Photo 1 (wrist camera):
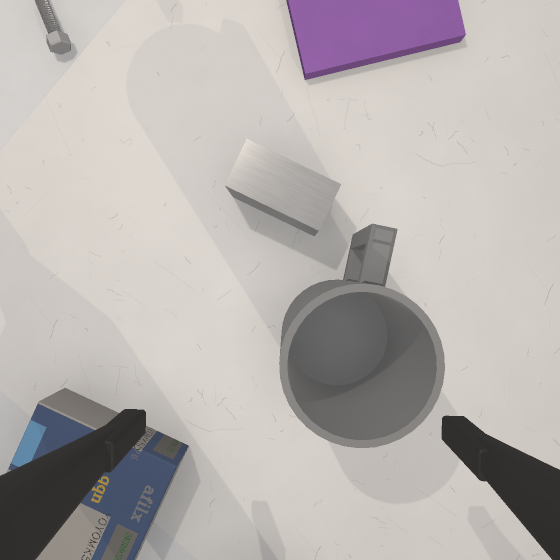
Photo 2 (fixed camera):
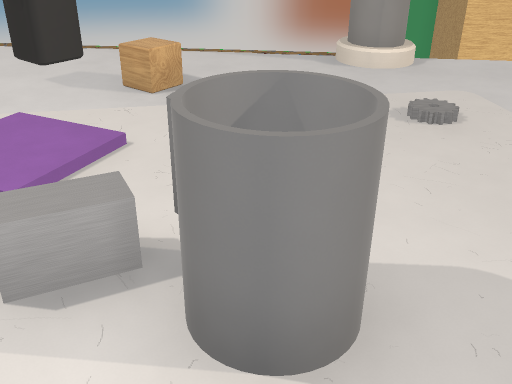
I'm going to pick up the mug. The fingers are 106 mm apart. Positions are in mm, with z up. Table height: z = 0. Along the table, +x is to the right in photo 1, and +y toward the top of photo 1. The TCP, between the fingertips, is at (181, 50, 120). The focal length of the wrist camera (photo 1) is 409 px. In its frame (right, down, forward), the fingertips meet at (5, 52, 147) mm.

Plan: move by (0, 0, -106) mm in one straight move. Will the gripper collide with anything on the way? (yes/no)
yes

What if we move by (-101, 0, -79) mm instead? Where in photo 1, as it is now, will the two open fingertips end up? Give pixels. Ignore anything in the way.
(15, 368) and (204, 372)

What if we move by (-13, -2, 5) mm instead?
(105, 433) and (410, 440)
